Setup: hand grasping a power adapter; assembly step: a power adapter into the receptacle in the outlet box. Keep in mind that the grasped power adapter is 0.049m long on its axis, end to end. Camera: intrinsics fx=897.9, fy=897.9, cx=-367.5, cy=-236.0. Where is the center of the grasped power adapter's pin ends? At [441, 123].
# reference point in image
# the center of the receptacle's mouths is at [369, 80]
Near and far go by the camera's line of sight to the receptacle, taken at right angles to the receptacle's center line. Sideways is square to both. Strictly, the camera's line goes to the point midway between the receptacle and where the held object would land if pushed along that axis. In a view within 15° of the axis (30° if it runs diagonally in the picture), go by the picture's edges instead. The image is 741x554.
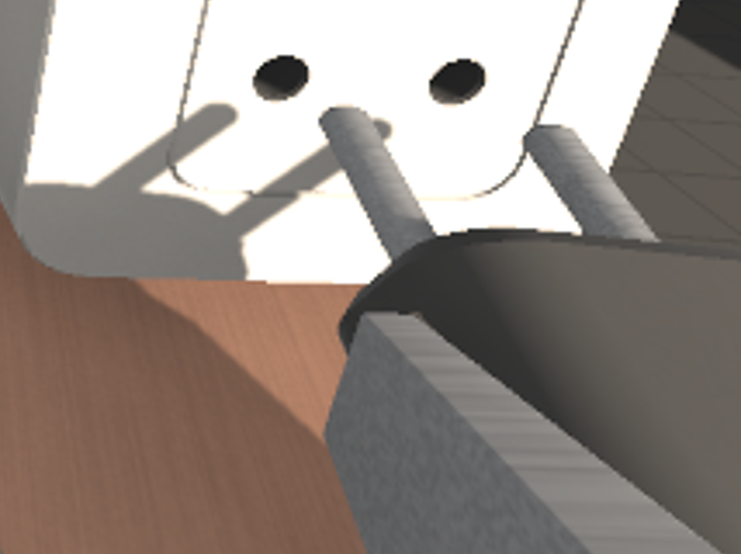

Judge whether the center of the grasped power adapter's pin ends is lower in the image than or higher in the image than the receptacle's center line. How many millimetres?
1.3 mm higher
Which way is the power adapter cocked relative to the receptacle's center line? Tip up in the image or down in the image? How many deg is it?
19° up
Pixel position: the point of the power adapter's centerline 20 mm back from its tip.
[582, 345]
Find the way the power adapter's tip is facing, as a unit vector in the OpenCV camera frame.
[0.12, -0.61, 0.78]
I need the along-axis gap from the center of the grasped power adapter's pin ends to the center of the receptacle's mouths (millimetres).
7.7
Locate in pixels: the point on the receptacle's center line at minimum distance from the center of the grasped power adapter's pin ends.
[427, 129]
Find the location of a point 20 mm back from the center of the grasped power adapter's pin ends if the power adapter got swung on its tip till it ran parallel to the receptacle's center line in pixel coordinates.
[652, 295]
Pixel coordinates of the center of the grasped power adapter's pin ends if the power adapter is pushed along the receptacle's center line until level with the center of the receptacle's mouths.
[382, 75]
